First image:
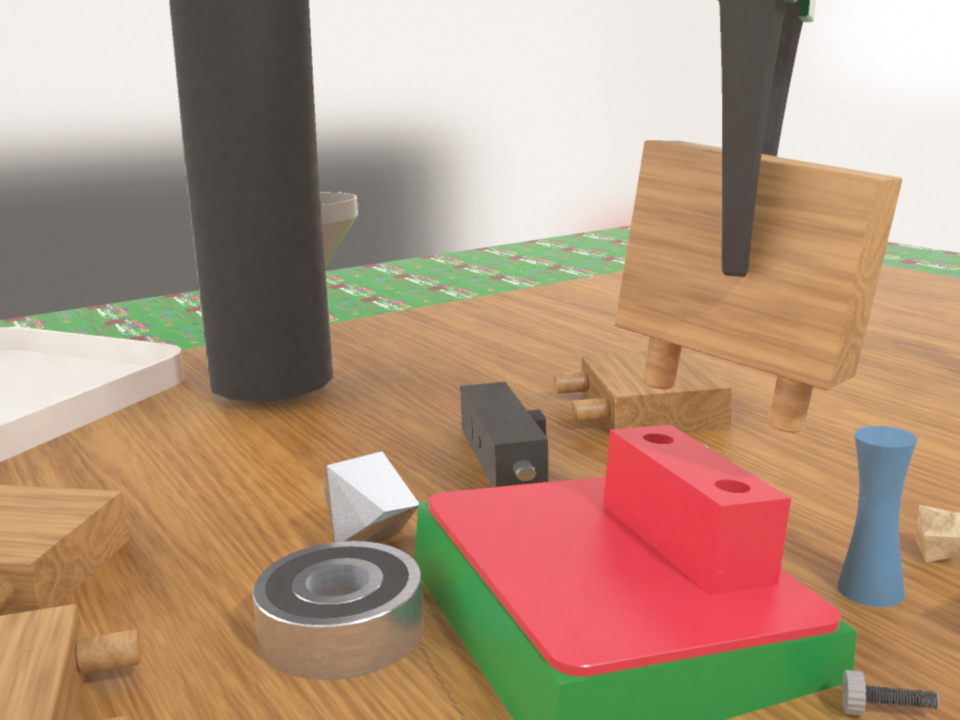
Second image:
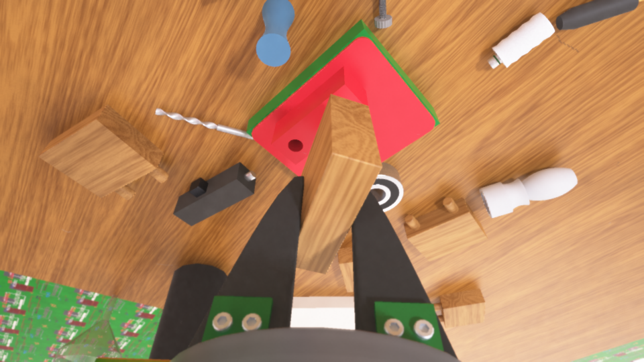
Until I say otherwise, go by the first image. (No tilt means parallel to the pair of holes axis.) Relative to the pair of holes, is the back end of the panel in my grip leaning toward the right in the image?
Yes

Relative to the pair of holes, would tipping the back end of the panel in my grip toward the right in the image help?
No

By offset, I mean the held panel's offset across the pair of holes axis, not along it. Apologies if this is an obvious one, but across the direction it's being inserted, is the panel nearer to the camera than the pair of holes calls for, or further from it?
nearer

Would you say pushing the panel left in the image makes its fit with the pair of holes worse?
No
